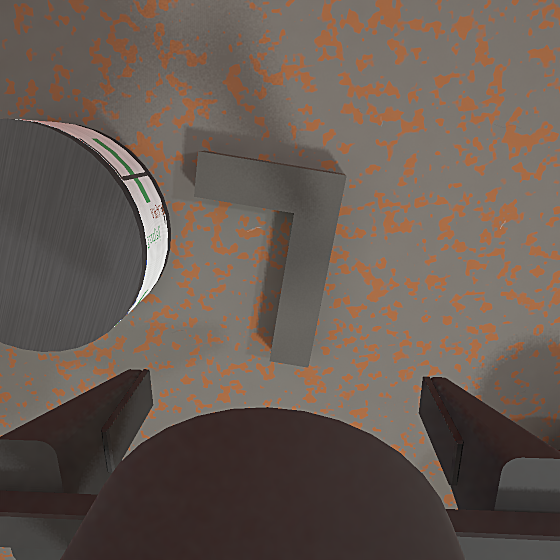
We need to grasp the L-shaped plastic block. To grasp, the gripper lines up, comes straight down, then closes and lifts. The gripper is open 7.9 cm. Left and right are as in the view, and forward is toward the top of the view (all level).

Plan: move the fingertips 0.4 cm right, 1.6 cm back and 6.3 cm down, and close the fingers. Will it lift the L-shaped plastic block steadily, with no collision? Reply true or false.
true

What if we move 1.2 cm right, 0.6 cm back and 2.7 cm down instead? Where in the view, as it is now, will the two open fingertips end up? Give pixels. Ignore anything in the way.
(212, 363) and (434, 368)

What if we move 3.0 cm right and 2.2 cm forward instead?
(248, 320) and (539, 326)

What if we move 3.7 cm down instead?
(184, 333) and (394, 338)

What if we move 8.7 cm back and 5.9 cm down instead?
(208, 477) and (371, 484)

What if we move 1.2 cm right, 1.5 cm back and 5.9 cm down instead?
(228, 344) and (411, 348)

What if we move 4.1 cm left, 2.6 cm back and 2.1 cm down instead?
(67, 414) and (280, 421)
